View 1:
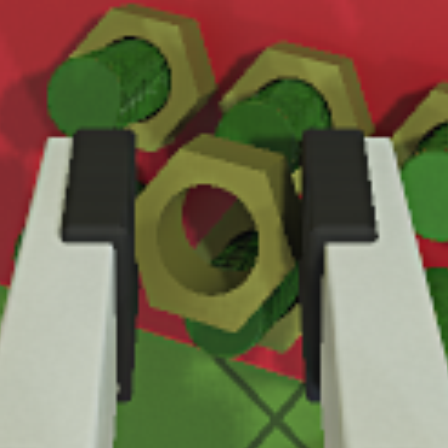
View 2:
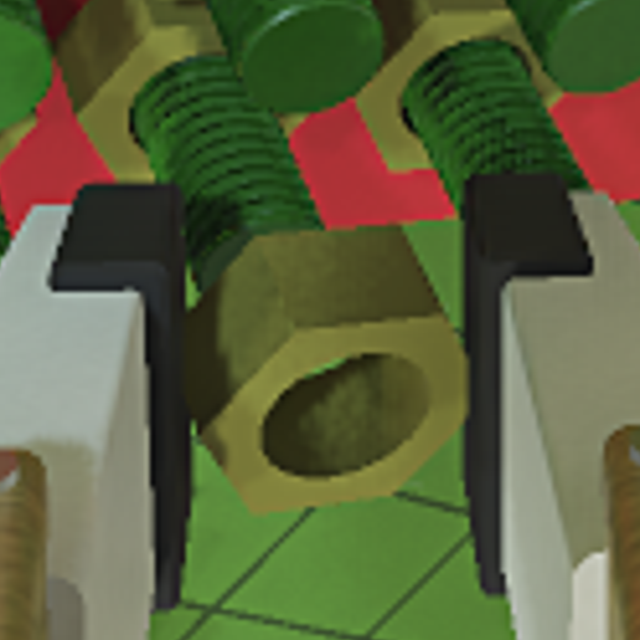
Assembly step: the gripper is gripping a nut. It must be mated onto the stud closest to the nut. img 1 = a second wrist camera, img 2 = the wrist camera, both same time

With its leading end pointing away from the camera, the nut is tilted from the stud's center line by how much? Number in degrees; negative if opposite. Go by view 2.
2
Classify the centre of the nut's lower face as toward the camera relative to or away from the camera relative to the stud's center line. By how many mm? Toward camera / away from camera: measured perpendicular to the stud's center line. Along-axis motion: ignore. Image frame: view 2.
Toward, 6 mm
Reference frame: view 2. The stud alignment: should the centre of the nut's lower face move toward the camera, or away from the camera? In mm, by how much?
Away, 6 mm
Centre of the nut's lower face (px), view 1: (230, 218)
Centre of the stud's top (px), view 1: (254, 145)
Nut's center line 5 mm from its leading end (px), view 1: (217, 230)
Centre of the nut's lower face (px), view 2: (305, 319)
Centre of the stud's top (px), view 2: (265, 269)
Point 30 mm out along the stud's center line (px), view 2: (407, 627)
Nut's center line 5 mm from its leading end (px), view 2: (329, 375)
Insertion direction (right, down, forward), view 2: [-0.37, -0.64, 0.67]
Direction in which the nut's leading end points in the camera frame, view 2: [-0.37, -0.62, 0.69]
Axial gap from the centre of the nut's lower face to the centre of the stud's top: 10 mm
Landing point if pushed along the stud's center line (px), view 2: (261, 210)
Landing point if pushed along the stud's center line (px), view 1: (254, 199)
